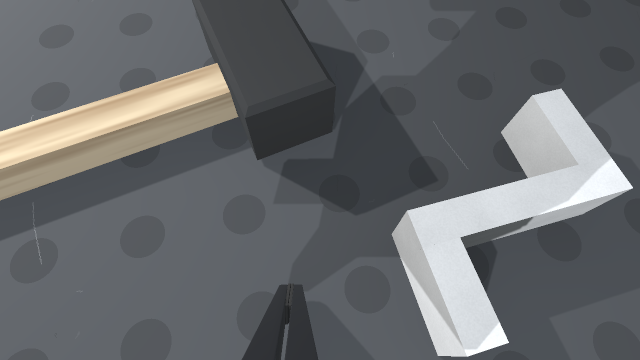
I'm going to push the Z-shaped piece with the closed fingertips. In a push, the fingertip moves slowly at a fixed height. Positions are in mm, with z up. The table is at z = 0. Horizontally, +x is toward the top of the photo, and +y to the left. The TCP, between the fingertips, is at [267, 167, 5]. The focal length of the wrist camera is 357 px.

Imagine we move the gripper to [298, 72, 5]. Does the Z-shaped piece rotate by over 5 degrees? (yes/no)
no
